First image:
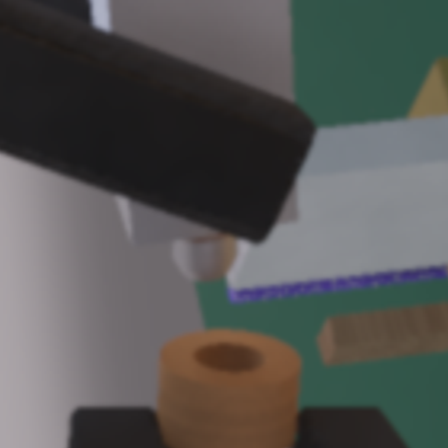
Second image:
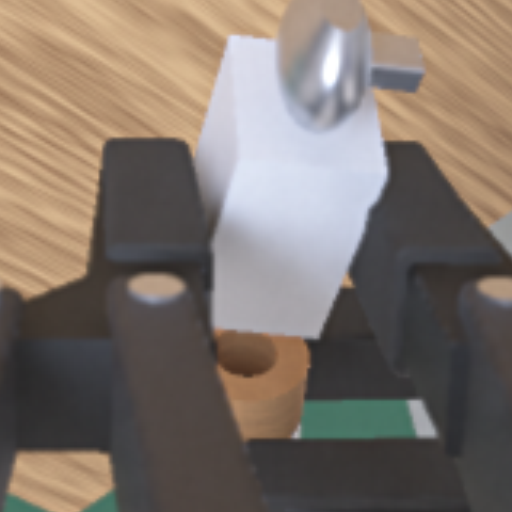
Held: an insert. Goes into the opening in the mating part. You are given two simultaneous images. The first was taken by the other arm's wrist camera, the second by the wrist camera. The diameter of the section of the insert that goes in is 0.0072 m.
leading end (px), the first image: (207,269)
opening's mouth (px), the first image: (229,357)
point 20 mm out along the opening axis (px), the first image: (240,187)
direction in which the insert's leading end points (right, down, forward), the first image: [0.12, 0.86, 0.50]
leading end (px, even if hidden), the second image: (231,311)
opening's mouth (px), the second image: (244,352)
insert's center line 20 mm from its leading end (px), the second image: (269,203)
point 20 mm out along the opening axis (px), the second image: (255,232)
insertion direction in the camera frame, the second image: [0.00, 0.82, 0.57]
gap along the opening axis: 9.7 mm
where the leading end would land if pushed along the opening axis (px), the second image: (227,367)
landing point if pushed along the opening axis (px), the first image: (202,349)

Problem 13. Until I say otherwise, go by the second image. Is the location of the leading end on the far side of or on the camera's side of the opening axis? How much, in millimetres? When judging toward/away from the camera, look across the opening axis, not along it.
2.9 mm to the camera's side

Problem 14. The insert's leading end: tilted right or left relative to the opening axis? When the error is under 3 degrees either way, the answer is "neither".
left

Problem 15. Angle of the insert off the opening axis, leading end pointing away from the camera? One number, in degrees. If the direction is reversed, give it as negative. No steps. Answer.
7

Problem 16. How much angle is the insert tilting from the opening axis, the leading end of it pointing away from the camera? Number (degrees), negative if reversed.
7

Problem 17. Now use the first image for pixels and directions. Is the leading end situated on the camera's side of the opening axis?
no

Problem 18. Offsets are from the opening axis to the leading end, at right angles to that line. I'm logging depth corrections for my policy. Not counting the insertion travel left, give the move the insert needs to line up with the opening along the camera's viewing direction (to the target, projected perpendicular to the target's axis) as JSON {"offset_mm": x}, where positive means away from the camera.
{"offset_mm": -1.7}

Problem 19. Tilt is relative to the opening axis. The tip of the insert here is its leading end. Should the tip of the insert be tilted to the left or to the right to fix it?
The tip should be tilted to the left.

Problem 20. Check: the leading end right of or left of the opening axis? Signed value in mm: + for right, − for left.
-3.1

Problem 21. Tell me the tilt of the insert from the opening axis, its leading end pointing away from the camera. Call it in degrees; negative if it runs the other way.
10

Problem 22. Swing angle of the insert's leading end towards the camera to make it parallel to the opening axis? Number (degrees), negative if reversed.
10
